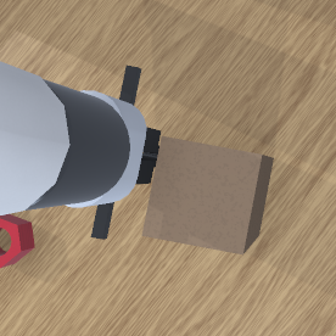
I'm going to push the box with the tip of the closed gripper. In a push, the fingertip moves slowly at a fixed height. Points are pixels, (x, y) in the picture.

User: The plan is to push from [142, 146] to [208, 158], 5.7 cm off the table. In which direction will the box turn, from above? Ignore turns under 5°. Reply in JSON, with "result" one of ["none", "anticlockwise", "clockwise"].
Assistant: {"result": "clockwise"}
